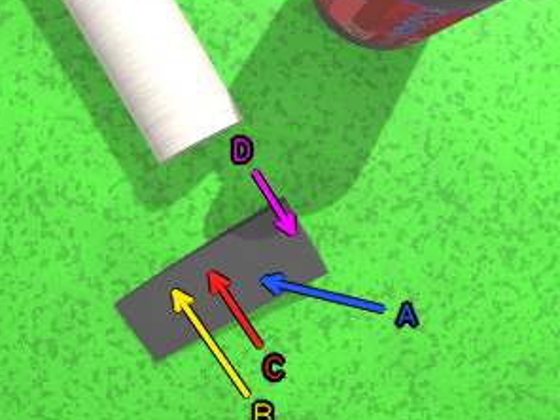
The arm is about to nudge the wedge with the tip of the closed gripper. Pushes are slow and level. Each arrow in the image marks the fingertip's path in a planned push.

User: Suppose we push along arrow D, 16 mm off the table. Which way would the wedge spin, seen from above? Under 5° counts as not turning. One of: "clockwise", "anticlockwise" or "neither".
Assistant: clockwise
